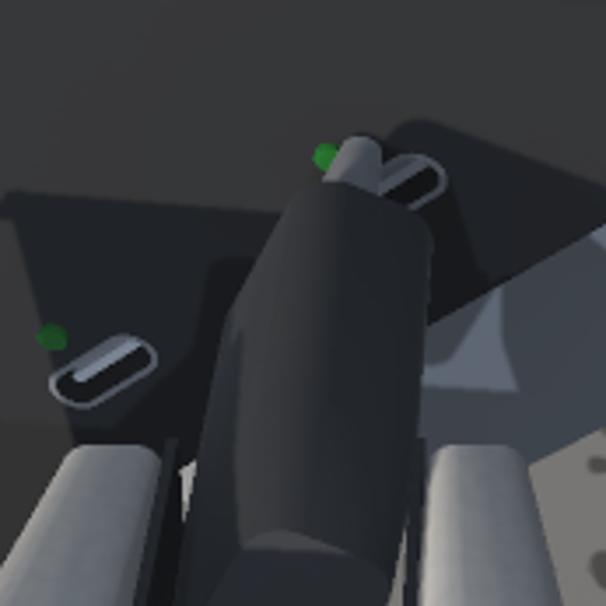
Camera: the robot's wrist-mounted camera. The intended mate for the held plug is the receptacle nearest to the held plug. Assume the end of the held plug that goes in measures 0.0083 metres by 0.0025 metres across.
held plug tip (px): (340, 187)
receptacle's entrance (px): (383, 196)
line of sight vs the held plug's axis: 41 degrees
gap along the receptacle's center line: 1 mm
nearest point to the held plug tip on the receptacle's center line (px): (380, 209)
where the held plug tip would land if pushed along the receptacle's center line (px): (344, 175)
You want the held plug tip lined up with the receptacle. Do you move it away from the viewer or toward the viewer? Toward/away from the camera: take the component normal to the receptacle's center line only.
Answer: away
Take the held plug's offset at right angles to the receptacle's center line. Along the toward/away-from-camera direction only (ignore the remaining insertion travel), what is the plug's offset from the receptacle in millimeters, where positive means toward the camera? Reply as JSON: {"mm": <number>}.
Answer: {"mm": 1}
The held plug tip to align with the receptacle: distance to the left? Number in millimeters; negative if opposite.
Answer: -3
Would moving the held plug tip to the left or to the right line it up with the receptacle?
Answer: right
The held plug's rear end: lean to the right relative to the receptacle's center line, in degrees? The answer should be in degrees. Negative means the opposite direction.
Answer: 5
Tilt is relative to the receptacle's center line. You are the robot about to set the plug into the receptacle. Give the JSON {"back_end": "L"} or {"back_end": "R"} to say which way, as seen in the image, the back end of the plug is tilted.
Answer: {"back_end": "R"}
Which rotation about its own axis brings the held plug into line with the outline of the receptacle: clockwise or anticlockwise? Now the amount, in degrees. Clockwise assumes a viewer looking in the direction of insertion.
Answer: clockwise, 20 degrees
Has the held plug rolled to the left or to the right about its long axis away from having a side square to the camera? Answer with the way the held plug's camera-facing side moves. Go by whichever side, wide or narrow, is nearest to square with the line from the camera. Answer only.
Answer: right
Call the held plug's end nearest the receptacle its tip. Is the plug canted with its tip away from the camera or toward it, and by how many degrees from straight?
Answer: Tip away from the camera, 10°
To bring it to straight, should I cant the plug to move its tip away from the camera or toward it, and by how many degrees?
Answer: Tip toward the camera, 10°
